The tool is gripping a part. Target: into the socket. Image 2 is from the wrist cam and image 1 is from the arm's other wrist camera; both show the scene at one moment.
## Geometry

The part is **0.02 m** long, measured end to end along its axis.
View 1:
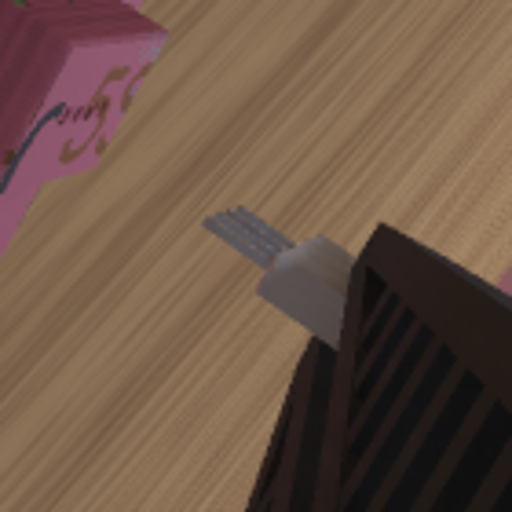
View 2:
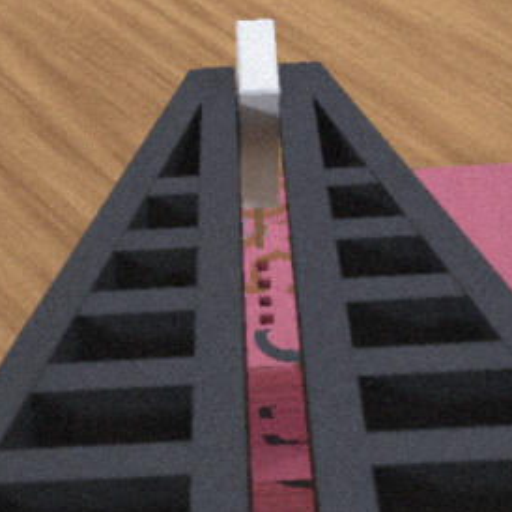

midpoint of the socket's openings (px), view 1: [84, 112]
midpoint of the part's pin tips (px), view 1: [221, 214]
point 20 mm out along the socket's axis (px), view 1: [299, 252]
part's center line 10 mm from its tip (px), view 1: [331, 291]
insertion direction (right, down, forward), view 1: [-0.83, -0.53, 0.17]
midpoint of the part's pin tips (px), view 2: [257, 218]
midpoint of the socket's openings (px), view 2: [264, 291]
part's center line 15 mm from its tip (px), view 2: [257, 96]
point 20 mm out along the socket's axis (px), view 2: [256, 142]
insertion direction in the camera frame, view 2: [0.07, 0.87, 0.49]
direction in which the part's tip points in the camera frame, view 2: [0.03, 0.87, 0.50]
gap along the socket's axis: 14.2 mm
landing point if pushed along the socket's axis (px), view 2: [263, 323]
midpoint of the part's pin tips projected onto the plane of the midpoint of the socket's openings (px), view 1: [65, 112]
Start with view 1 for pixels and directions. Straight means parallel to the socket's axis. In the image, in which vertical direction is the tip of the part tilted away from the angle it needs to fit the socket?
Up
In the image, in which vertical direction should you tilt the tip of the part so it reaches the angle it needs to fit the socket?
Down
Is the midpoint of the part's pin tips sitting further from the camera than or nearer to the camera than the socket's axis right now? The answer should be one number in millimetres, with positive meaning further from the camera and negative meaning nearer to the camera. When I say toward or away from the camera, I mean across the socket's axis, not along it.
-4.3
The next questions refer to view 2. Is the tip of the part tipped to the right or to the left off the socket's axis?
left
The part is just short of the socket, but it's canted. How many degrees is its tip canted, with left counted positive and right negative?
+2°
